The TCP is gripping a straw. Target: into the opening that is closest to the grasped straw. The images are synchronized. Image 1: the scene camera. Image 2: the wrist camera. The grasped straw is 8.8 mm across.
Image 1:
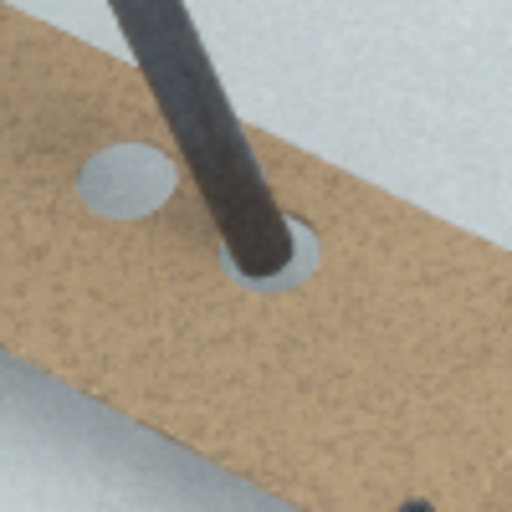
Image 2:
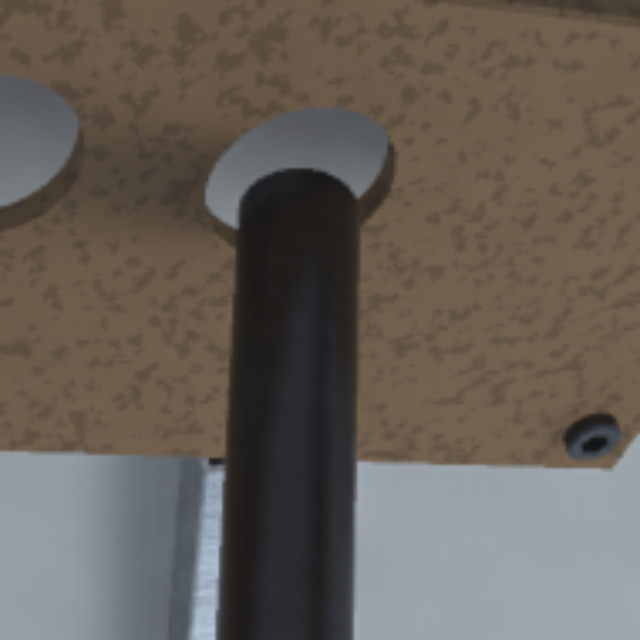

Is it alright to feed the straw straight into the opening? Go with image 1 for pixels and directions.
Not yet. Tilt the straw's rear end 14 deg right and 6 deg toward the camera, pivoting on its tip. Then push it straight in.
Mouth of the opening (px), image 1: (270, 249)
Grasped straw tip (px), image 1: (264, 251)
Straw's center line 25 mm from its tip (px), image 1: (210, 138)
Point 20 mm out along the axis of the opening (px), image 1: (264, 167)
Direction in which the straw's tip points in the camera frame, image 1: [0.28, 0.69, 0.66]
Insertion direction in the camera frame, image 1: [0.04, 0.66, 0.75]
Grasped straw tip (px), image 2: (298, 215)
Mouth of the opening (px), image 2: (300, 185)
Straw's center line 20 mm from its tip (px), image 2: (291, 436)
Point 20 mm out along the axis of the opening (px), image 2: (369, 404)
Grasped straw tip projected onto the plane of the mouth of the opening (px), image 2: (294, 200)
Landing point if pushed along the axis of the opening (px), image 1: (264, 257)
